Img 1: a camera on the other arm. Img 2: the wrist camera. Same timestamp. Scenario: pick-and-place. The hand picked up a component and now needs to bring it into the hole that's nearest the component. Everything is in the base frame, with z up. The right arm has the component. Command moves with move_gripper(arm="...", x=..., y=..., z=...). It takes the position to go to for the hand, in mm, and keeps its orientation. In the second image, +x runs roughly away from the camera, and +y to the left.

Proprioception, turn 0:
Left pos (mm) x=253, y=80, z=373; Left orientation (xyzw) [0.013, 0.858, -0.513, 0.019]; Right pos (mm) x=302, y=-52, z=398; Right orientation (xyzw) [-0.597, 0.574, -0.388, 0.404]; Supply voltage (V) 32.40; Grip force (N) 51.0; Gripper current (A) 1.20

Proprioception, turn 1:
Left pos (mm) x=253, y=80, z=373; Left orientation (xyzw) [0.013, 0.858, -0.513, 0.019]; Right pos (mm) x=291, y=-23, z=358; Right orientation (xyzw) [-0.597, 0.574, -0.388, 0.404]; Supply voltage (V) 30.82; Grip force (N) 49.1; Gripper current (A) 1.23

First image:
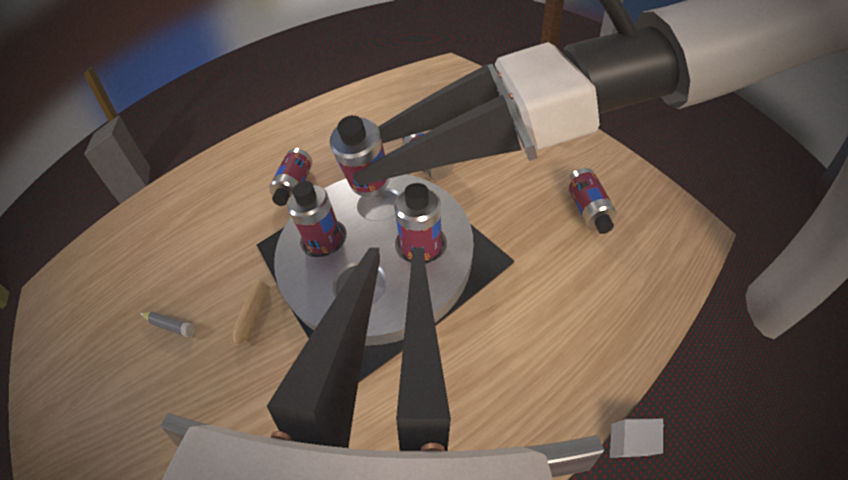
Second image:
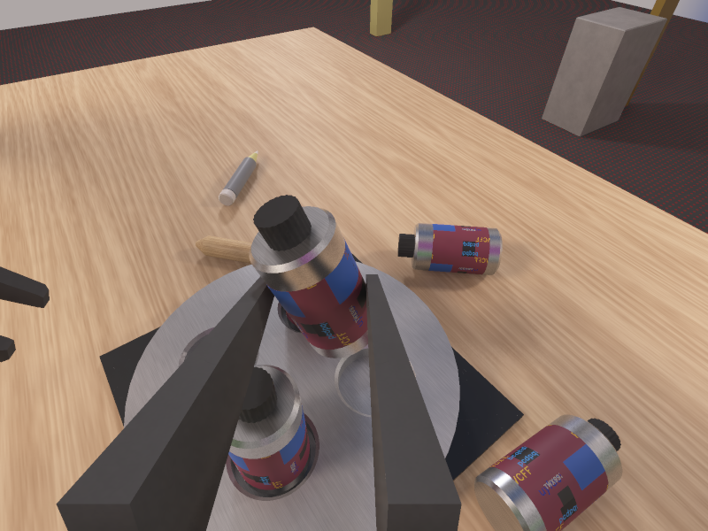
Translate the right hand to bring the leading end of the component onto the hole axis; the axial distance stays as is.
move_gripper(arm="right", x=291, y=-40, z=358)
